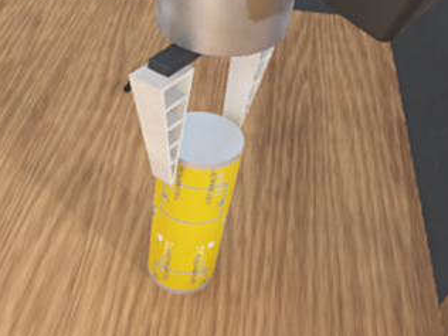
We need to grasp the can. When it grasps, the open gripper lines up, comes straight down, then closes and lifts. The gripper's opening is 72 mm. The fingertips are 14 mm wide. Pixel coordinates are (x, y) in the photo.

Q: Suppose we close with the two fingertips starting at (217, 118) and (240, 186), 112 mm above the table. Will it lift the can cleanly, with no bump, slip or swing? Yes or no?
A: No
